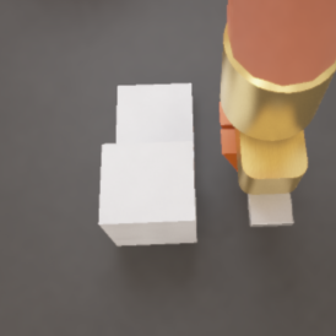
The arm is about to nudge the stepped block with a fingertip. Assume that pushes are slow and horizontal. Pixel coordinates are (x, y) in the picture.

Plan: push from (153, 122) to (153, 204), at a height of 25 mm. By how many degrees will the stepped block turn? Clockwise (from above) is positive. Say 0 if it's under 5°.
0
